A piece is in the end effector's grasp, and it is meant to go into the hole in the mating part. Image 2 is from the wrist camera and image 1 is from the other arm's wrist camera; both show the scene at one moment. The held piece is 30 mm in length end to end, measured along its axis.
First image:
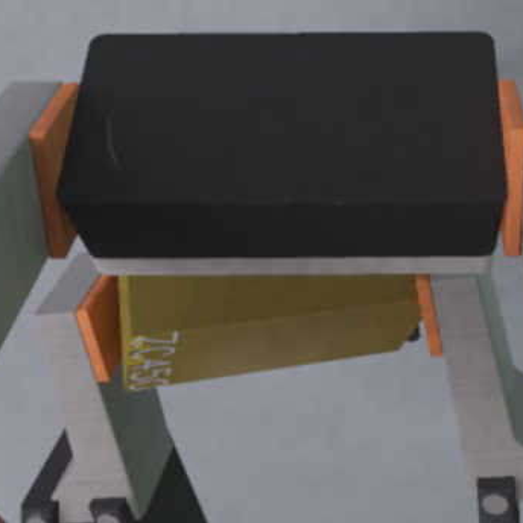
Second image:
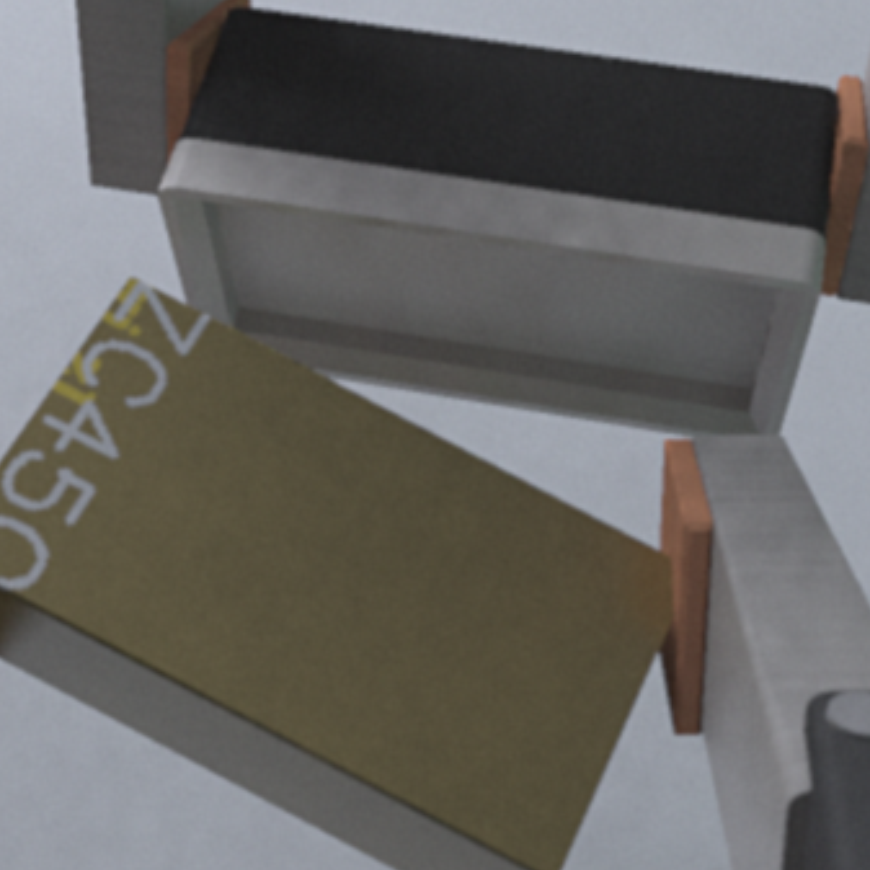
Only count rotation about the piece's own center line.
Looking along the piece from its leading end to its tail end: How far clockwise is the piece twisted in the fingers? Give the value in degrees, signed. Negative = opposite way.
-12

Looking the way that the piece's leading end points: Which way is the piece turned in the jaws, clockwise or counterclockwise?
clockwise
